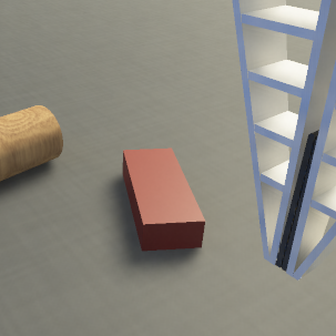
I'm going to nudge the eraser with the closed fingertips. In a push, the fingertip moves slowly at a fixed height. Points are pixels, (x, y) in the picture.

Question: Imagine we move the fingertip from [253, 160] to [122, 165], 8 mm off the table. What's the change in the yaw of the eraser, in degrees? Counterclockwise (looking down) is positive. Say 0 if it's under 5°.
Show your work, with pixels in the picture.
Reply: In the picture, it goes mostly left.
The center of mass is at [158, 193].
The push's line passes above the center of mass.
Pushing left, above the center of mass, turns it counterclockwise.
Answer: 42
